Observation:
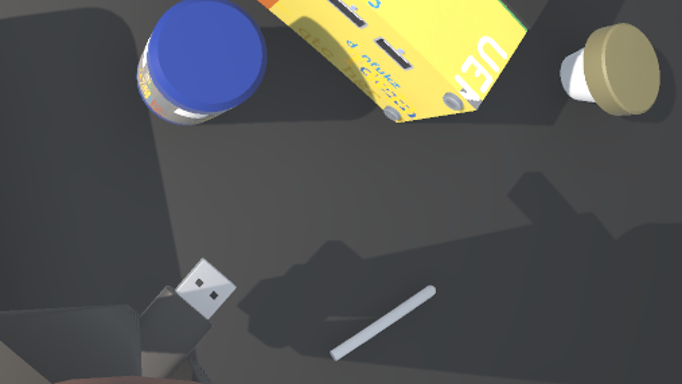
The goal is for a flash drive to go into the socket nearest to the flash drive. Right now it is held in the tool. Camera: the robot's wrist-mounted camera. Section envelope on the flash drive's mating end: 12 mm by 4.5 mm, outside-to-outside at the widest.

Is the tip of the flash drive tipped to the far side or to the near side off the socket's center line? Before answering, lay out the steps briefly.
If it were straight, the flash drive would be seen about 89° from end-on
It's seen about 92° from end-on
Its tail end leans 92 - 89 = 3° to the far side, so its tip points to the near side
Answer: Near side

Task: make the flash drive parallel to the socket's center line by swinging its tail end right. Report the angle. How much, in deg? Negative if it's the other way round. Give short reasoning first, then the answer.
Tip at [219, 272]
30 mm back along its center line: [148, 353]
If it were straight, that would be at [153, 358]
The difference has a component of 7.0 px left
At about 3.59 px/mm, that's 7.0 / 3.59 = 1.9 mm
Its tail end leans asin(1.9 / 30) = 4° that way, so its tip points right
Answer: 4

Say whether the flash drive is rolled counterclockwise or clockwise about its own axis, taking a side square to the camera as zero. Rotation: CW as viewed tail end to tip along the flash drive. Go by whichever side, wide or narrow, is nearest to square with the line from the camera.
Clockwise

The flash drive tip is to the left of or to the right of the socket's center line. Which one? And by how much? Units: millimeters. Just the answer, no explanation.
Left, 2.3 mm

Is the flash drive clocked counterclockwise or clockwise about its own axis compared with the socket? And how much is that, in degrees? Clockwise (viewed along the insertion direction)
Counterclockwise, 5°

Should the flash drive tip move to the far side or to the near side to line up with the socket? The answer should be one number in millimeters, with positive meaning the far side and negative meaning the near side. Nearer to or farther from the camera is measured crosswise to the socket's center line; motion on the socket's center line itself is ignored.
3.4

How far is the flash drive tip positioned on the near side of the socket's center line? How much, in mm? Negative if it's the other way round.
3.4
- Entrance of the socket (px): [393, 53]
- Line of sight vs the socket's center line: 65°
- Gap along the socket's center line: 83.7 mm
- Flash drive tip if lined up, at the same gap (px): [226, 277]
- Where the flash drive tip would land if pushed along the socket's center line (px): [390, 45]
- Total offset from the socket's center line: 4.1 mm
